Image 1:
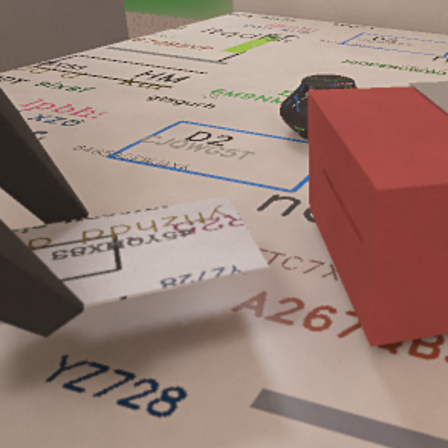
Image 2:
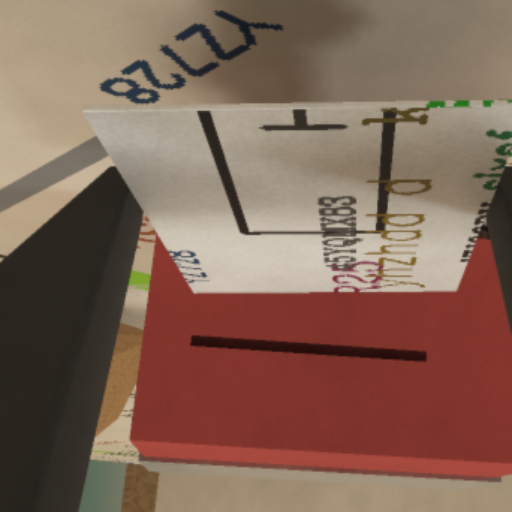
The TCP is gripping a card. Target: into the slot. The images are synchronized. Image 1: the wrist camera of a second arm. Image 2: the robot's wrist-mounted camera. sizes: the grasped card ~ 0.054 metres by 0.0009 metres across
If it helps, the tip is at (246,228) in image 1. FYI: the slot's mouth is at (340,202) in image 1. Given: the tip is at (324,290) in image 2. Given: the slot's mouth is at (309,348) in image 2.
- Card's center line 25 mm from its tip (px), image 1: (165,242)
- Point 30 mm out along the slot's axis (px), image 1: (249,211)
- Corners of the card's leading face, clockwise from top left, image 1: (229,197), (268,263), (268,266), (229,200)
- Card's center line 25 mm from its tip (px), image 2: (320,254)
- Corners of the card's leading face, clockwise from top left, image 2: (200,288), (449,287), (449,291), (200,293)
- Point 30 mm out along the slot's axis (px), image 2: (323,321)
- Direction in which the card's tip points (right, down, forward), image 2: [0.04, 0.45, 0.89]
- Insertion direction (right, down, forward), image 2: [-0.10, 0.43, 0.90]
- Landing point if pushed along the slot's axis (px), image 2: (310,322)
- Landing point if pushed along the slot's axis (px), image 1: (340,218)
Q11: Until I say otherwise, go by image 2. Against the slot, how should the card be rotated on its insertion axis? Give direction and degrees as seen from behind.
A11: Clockwise 3°
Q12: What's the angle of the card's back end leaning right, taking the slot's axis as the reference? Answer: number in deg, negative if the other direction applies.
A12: -8
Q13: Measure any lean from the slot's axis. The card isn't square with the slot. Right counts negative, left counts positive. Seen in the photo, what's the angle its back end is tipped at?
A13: 8°
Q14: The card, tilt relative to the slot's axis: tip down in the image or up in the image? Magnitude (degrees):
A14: 1 degree down
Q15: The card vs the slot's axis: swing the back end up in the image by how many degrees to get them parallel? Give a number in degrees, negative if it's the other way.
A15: -1
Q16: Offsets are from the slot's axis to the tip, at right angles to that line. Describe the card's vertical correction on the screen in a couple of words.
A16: Move it down
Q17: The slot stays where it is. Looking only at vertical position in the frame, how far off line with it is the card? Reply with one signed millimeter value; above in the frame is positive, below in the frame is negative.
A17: +6.1 mm
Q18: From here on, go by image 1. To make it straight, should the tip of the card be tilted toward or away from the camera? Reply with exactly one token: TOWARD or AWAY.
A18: TOWARD
